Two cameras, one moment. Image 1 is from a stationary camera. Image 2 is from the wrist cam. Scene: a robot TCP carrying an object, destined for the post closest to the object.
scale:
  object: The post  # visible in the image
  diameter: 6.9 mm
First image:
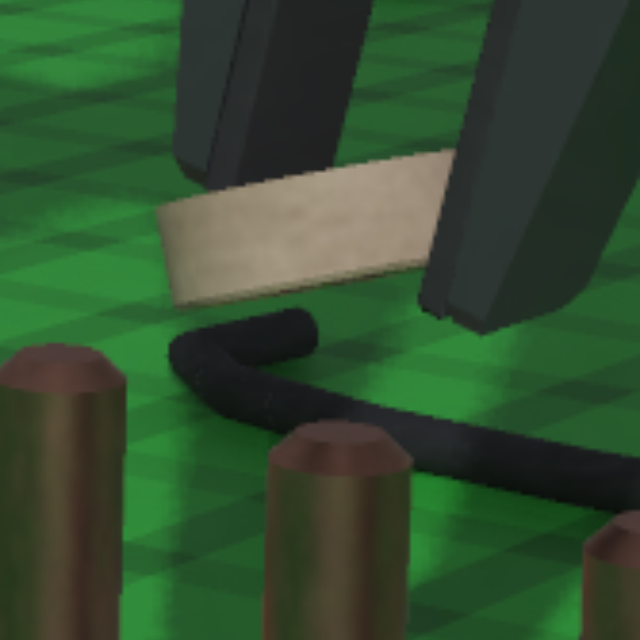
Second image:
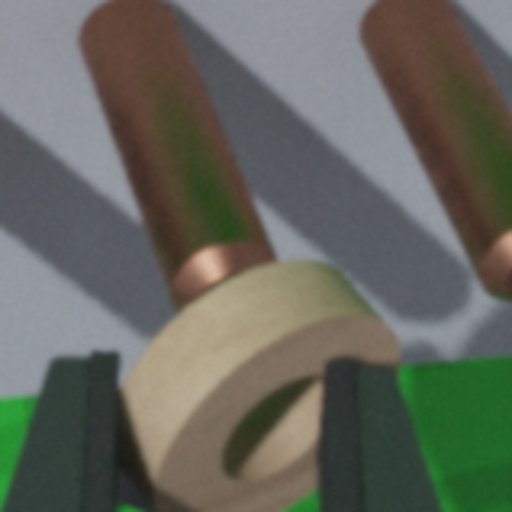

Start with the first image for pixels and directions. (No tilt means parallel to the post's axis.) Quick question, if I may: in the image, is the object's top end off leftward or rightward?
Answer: It is off 12.5° leftward.
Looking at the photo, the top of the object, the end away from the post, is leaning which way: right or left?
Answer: left
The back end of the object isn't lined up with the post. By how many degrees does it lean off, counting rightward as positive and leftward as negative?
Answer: -12.5°
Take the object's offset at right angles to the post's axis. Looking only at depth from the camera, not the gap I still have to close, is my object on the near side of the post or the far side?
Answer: It's on the near side.
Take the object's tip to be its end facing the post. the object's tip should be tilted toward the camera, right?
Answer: no
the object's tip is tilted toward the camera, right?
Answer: yes
